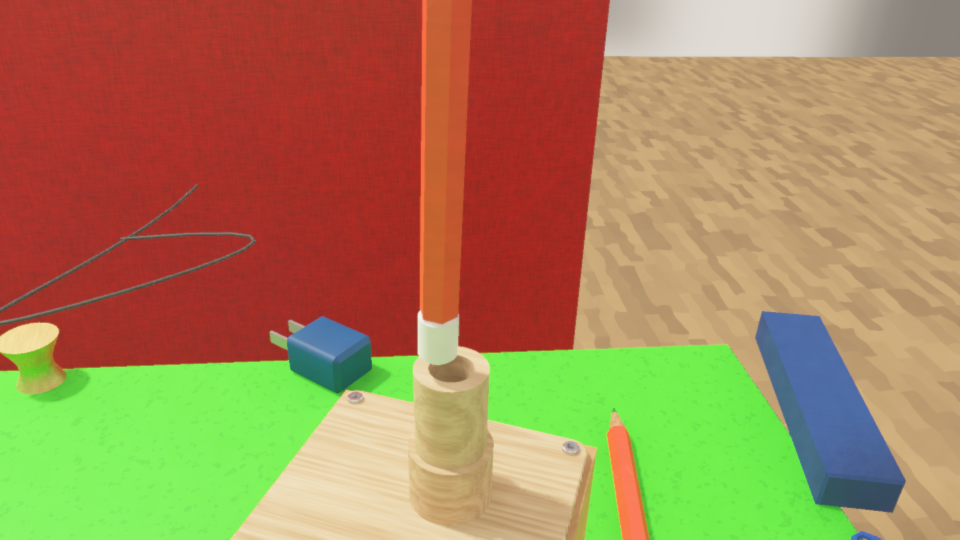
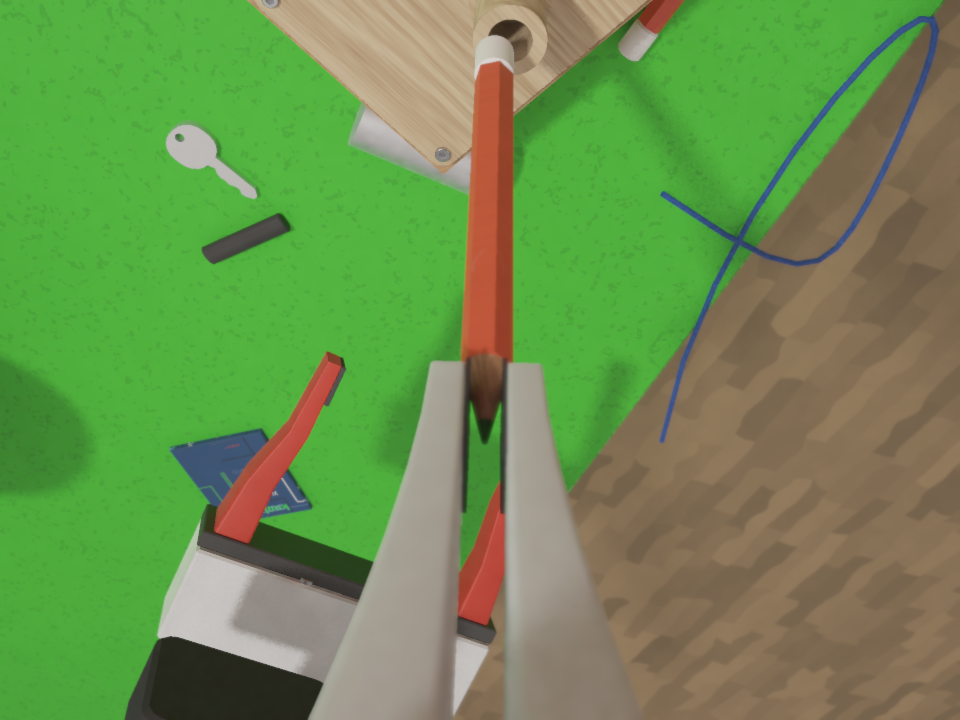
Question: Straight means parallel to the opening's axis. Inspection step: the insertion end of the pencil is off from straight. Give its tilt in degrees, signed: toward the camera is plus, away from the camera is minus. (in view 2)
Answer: 3°
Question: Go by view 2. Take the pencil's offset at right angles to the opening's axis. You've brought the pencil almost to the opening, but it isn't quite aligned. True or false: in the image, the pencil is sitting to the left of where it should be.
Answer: True
